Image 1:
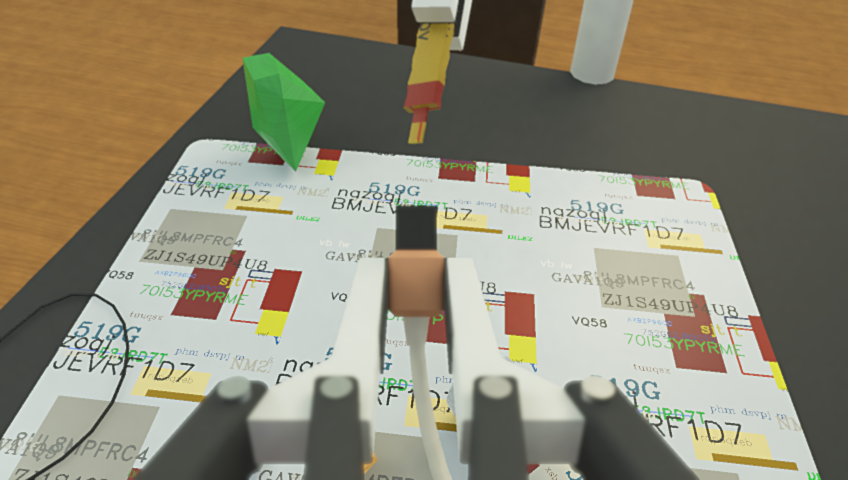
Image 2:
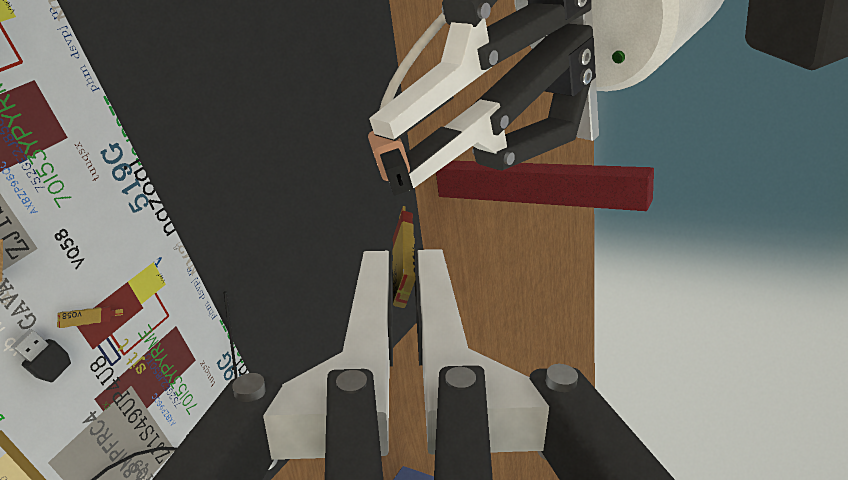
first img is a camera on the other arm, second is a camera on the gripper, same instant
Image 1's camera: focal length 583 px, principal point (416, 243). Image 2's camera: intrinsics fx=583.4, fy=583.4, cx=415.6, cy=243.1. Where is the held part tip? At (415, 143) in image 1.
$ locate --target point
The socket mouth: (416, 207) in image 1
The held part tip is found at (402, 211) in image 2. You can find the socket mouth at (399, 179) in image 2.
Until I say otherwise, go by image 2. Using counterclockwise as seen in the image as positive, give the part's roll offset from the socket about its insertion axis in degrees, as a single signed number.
-33
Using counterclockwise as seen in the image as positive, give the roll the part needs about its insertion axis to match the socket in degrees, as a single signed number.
33
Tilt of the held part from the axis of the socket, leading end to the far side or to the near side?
Far side
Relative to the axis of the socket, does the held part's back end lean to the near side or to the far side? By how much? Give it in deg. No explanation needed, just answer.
Near side, 10°
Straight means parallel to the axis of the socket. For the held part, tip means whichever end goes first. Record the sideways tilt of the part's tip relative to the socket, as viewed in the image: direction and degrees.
Right, 8°
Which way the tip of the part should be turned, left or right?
It should be turned to the left.
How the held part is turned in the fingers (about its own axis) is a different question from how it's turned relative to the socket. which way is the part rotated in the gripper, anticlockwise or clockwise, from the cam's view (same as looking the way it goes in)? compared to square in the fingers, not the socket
clockwise
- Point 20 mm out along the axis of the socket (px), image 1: (416, 118)
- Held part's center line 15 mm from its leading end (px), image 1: (426, 84)
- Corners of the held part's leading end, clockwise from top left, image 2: (402, 205), (405, 206), (401, 217), (399, 217)
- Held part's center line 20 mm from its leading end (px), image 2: (403, 249)
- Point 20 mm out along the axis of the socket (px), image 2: (415, 218)
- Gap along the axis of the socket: 15.1 mm
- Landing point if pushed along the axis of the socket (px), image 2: (391, 183)
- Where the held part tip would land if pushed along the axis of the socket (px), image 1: (415, 208)
